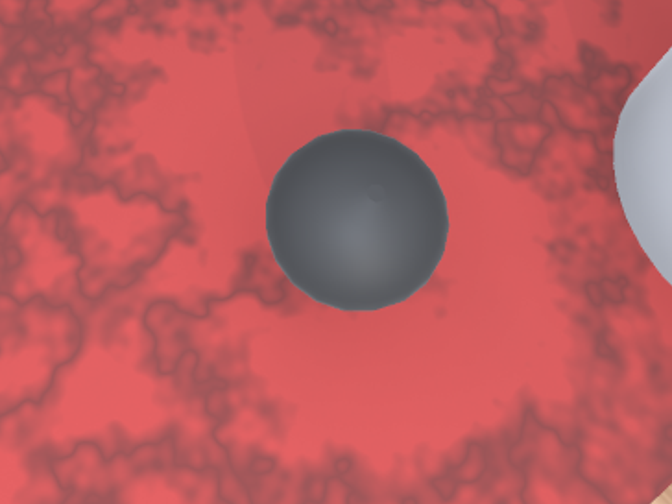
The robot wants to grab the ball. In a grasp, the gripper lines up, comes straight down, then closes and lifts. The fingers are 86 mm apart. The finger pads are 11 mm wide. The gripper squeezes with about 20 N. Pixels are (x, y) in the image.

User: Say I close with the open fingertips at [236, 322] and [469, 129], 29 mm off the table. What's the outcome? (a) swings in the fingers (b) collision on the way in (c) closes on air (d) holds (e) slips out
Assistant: d
